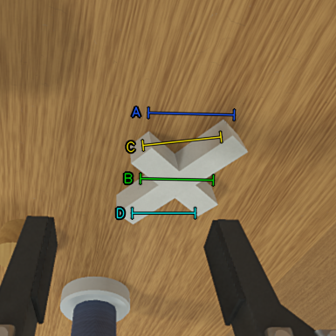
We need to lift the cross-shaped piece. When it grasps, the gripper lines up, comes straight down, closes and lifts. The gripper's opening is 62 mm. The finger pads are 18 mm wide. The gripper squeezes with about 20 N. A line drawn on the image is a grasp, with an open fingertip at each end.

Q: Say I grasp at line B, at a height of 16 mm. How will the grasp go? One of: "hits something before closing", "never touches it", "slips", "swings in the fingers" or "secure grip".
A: secure grip
